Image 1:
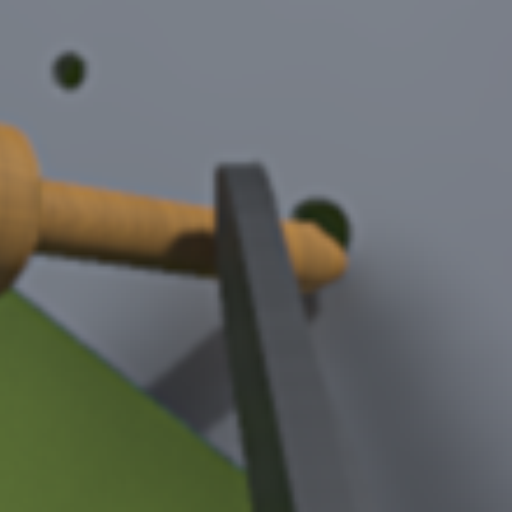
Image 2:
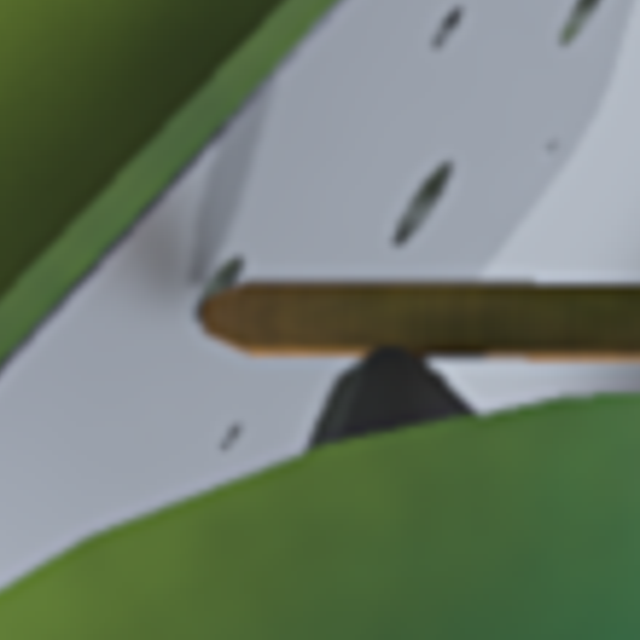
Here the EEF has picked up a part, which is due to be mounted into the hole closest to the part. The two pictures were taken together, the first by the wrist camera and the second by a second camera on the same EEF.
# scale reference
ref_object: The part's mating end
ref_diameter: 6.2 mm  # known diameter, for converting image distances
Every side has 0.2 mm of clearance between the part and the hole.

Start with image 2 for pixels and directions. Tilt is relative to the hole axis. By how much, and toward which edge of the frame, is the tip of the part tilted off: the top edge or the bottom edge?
30.4° toward the bottom edge
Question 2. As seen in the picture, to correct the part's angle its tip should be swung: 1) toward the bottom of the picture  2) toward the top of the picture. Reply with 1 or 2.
2
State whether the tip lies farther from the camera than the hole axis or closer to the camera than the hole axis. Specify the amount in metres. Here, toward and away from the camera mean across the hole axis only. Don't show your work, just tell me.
closer, 0.0027 m
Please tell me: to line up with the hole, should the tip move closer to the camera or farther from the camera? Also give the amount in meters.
farther, 0.0027 m
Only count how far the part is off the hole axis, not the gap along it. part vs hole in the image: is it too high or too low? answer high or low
low
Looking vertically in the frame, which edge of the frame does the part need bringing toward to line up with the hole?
The top edge
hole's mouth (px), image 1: [319, 231]
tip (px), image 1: [334, 262]
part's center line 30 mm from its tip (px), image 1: [87, 224]
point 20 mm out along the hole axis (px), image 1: [261, 187]
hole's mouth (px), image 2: [219, 288]
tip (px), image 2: [207, 316]
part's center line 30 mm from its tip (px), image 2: [578, 322]
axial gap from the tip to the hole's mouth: 0.0014 m
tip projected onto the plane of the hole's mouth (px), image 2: [193, 307]
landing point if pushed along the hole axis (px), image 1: [338, 265]
